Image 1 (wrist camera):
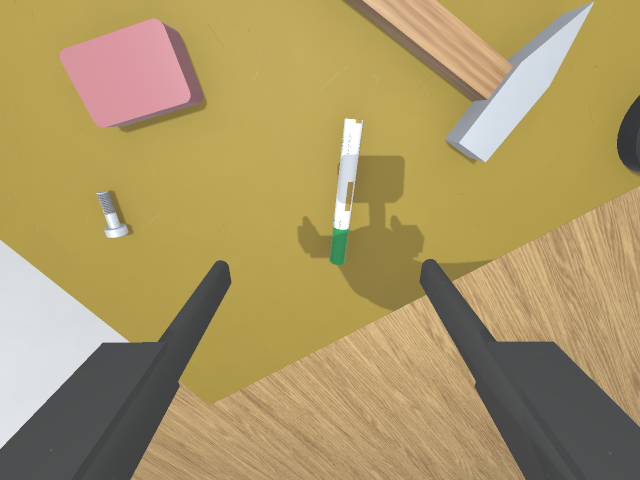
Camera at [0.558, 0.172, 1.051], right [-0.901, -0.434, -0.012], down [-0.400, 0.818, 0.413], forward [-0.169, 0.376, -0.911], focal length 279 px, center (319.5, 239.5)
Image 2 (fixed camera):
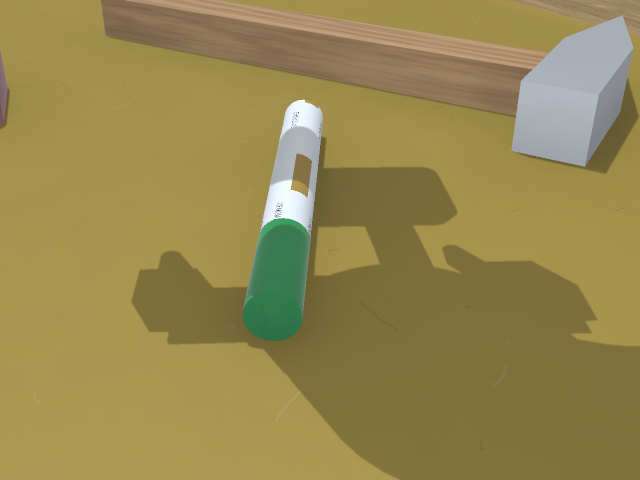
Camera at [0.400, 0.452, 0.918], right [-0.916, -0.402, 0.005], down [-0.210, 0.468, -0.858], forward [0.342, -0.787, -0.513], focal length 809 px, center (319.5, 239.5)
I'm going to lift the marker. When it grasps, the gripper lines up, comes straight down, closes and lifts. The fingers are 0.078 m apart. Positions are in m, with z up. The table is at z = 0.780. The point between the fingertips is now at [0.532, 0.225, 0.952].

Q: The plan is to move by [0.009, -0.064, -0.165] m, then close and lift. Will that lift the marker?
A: No
